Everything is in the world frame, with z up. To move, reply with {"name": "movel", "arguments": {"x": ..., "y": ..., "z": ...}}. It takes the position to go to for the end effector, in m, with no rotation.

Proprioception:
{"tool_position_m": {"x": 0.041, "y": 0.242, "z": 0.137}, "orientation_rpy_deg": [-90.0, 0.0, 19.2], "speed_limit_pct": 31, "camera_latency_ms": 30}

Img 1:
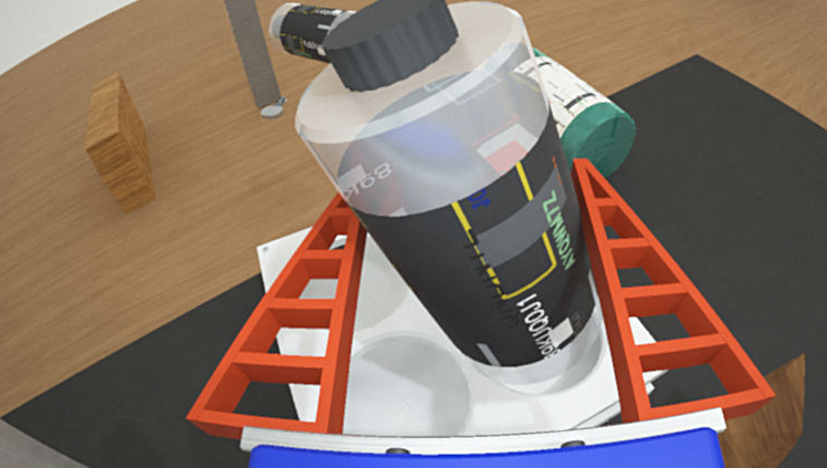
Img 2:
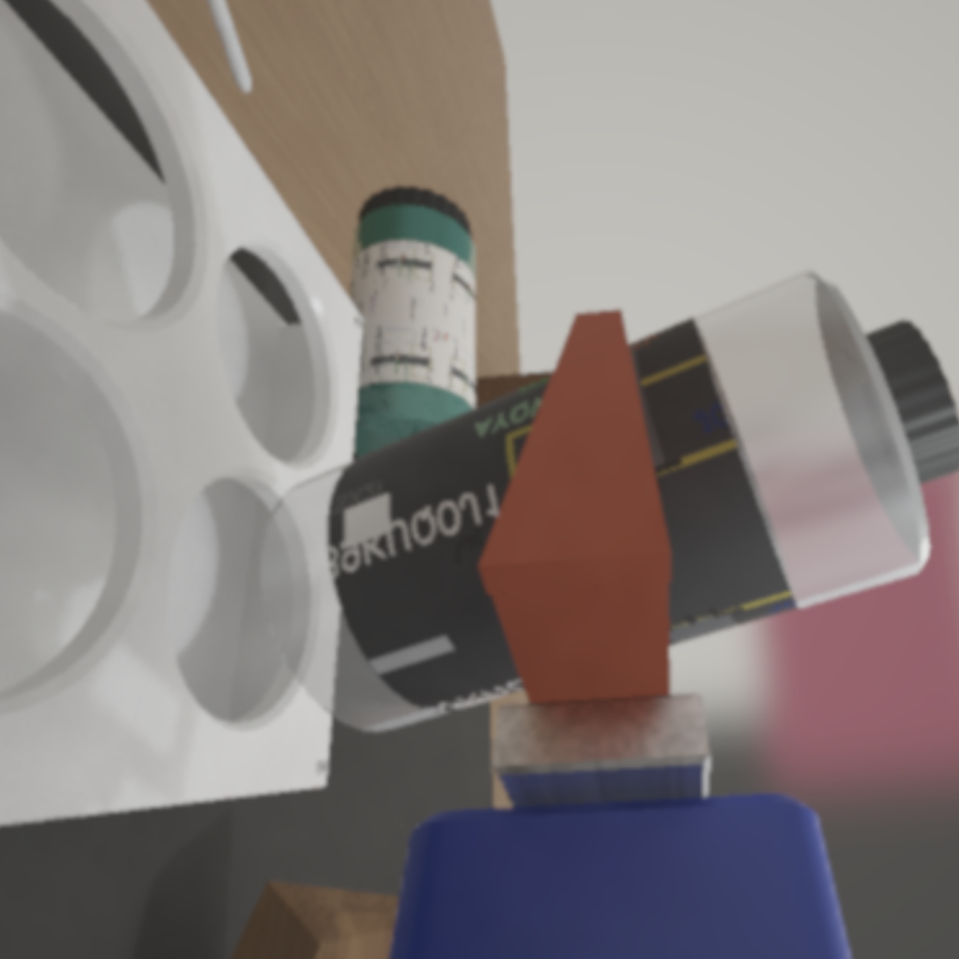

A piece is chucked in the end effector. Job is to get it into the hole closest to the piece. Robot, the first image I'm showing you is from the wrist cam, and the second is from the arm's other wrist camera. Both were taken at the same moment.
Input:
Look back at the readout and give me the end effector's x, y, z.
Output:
{"x": 0.041, "y": 0.242, "z": 0.137}
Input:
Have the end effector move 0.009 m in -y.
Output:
{"name": "movel", "arguments": {"x": 0.041, "y": 0.233, "z": 0.137}}
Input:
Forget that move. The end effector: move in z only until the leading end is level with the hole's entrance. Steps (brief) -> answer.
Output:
Now at {"x": 0.041, "y": 0.242, "z": 0.137}
Move by {"x": 0.000, "y": 0.000, "z": -0.033}
x: 0.041 + 0.000 = 0.041
y: 0.242 + 0.000 = 0.242
z: 0.137 - 0.033 = 0.104
Answer: {"name": "movel", "arguments": {"x": 0.041, "y": 0.242, "z": 0.104}}
